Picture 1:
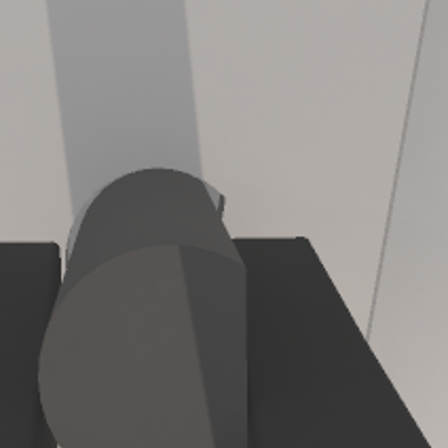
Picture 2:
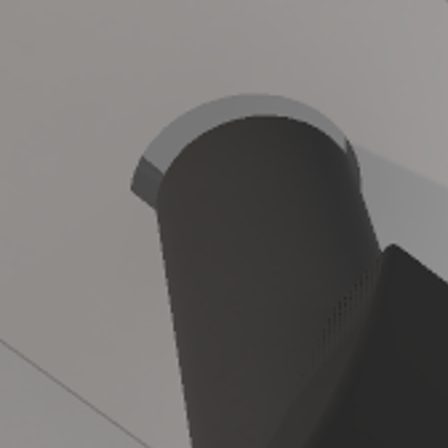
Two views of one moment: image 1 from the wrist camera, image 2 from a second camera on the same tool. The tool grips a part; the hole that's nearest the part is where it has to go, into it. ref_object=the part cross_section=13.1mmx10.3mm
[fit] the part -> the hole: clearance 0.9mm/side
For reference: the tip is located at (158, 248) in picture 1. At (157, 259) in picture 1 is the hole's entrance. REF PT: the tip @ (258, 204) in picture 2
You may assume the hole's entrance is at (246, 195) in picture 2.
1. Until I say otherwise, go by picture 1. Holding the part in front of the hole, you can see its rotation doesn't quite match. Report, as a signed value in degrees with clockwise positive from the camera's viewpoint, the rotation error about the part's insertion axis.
-10 degrees

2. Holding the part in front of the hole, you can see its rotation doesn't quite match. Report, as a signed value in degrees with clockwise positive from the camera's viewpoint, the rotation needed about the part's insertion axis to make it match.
+10 degrees

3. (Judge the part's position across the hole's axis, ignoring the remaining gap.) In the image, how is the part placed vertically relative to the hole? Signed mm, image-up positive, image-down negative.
+0.9 mm
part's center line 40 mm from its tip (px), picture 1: (167, 340)
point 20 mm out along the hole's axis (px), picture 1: (163, 298)
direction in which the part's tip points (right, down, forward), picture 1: [-0.03, -0.13, 0.99]
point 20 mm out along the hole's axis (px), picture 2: (287, 377)
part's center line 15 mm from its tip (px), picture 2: (289, 334)
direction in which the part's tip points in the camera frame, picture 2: [-0.26, -0.40, 0.88]
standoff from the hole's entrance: 0.2 mm
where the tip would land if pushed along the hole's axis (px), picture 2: (257, 202)
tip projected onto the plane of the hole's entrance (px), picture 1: (157, 248)

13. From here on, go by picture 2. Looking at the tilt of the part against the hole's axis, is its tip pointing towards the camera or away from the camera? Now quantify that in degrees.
0 degrees
